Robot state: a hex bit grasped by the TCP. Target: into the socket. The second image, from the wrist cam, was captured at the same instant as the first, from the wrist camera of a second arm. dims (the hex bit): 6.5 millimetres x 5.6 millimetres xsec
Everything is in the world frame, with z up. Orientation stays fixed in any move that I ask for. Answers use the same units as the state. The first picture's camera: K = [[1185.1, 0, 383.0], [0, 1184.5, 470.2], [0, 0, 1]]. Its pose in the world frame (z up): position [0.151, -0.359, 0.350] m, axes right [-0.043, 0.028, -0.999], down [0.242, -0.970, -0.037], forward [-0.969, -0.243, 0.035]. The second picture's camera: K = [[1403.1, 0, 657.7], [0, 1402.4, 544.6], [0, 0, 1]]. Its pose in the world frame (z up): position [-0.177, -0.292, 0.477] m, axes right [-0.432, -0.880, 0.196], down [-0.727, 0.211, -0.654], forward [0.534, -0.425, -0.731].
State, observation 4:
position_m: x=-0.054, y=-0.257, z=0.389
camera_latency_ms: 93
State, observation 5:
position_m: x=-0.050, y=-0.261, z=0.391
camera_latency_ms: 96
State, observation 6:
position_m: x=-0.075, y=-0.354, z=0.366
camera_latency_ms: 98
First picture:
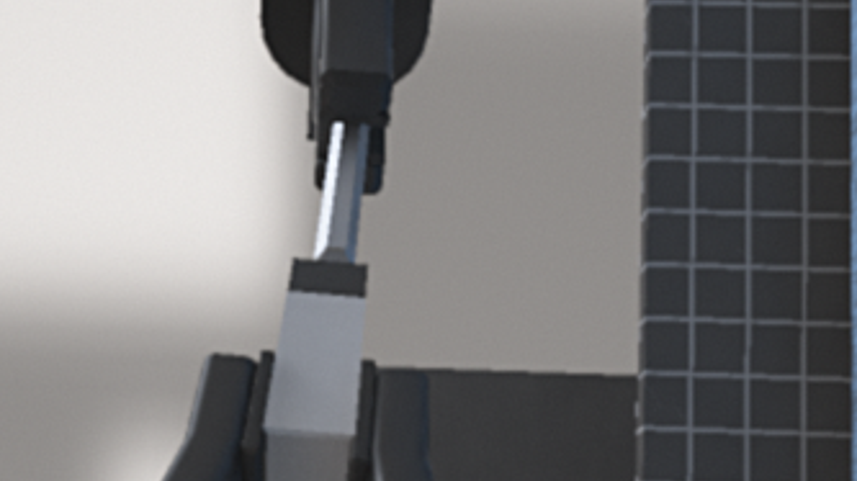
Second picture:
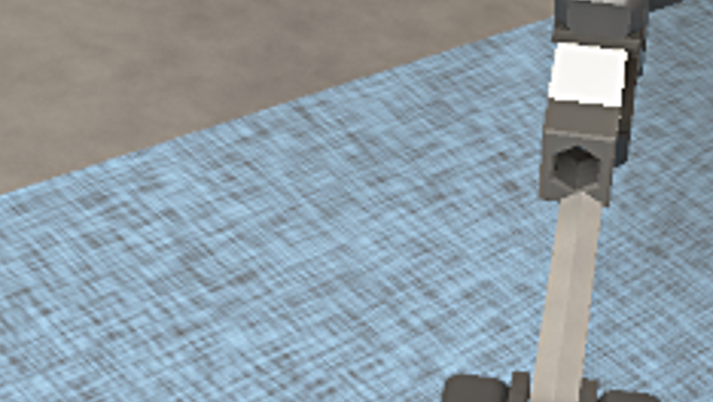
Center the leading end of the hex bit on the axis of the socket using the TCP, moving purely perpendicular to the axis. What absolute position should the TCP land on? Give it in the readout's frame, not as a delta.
x=-0.074, y=-0.353, z=0.366
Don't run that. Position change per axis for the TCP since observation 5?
x=-0.025, y=-0.093, z=-0.025
